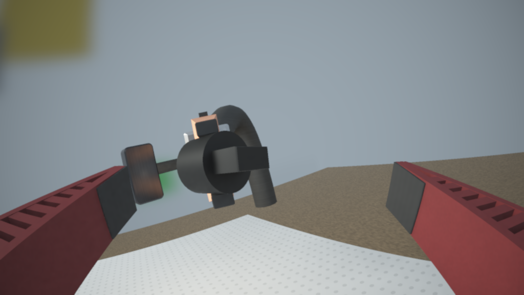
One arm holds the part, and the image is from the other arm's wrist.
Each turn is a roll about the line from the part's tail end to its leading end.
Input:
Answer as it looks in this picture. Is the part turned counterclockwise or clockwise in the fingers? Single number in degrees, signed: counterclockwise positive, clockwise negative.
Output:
-9
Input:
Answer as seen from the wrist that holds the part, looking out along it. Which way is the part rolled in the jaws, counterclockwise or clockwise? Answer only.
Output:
counterclockwise
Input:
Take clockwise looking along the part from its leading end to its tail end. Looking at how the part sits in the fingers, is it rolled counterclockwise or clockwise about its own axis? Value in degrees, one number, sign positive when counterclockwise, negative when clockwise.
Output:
-9
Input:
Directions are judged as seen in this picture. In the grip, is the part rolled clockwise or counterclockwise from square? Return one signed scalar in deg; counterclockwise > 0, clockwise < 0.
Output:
-9
